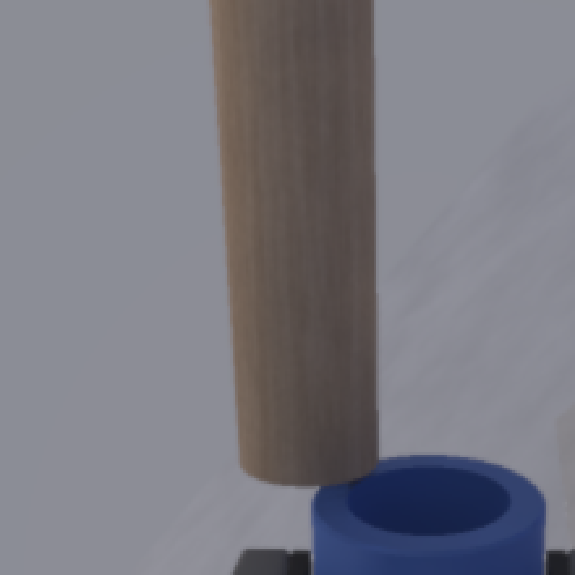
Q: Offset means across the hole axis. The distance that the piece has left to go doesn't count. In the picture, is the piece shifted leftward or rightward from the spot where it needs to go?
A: It's shifted leftward.
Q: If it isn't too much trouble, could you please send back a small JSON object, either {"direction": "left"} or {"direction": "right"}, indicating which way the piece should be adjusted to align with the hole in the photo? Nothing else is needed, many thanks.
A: {"direction": "right"}
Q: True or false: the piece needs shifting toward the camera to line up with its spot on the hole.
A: True
